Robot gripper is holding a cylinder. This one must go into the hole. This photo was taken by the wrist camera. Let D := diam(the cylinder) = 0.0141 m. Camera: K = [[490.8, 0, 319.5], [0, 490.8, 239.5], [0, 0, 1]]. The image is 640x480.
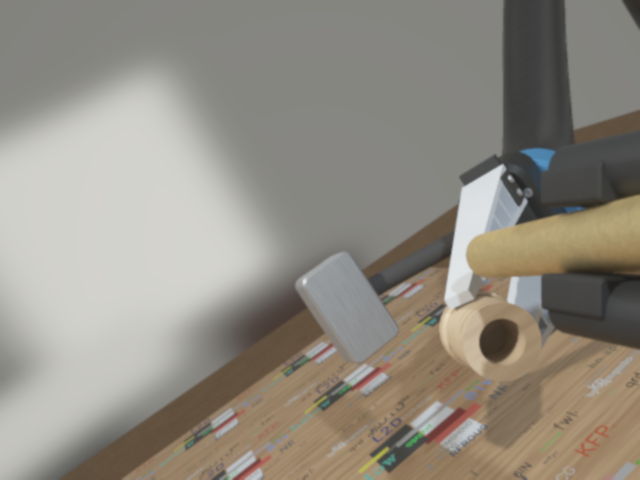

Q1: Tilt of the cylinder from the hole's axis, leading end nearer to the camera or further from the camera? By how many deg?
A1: nearer, 5 degrees
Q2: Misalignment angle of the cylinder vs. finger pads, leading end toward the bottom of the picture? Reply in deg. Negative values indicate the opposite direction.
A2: 6
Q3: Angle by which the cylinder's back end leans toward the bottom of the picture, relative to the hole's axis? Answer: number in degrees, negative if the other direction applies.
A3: -7
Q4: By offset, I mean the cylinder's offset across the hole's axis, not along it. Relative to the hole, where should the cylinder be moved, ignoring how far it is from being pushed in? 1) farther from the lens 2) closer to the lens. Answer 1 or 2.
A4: 1
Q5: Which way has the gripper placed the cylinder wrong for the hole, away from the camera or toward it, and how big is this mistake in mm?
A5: Toward the camera, 14.3 mm.
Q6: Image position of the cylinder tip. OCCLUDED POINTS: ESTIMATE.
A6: (487, 255)
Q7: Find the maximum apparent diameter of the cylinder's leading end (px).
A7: 45 px
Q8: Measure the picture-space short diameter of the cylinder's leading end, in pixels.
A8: 42 px
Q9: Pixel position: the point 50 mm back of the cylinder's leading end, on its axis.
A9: (596, 240)
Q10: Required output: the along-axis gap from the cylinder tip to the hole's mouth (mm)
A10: 3.0 mm
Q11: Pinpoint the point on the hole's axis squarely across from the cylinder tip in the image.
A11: (505, 344)
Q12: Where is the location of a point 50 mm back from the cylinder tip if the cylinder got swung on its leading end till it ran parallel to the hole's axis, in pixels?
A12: (569, 263)
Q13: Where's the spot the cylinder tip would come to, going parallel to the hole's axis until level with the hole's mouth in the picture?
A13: (483, 255)
